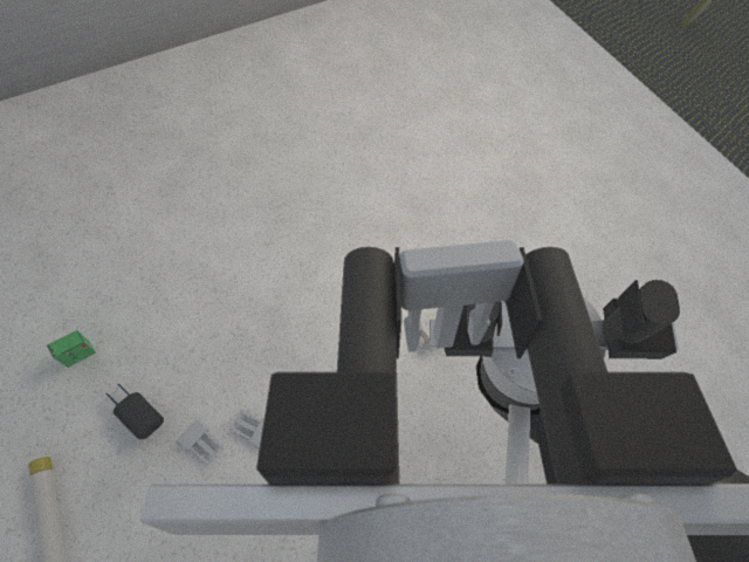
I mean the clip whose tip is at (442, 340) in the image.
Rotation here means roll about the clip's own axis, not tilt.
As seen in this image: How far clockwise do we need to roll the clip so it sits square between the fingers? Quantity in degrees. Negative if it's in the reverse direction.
7.2
